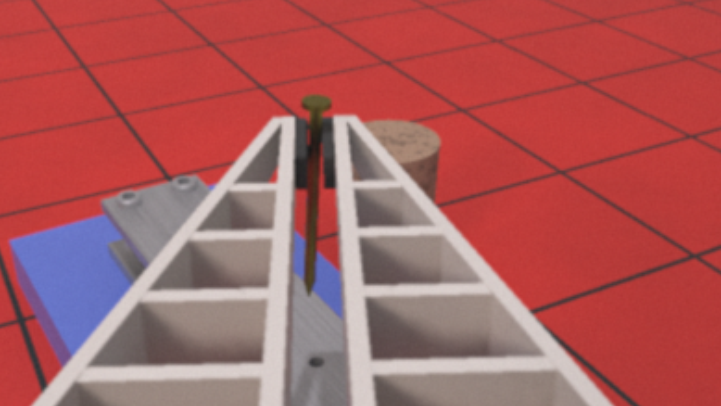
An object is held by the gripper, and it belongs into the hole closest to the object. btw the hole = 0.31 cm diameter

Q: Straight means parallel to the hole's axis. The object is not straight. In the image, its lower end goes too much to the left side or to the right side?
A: left

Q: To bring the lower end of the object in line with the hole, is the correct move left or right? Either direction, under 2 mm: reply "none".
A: none

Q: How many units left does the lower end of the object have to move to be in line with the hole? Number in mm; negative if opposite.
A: -1.1

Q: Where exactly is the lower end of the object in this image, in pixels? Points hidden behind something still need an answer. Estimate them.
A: [308, 296]

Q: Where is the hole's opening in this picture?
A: [316, 362]

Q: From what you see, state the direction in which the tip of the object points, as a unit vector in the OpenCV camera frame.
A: [-0.05, 0.87, 0.49]

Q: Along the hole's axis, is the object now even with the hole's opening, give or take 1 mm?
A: no

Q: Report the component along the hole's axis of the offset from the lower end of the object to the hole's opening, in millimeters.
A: 15.4 mm

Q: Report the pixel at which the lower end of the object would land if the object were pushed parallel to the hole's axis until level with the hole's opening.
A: [310, 364]

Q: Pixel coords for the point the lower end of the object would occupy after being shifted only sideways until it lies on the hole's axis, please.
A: [314, 293]
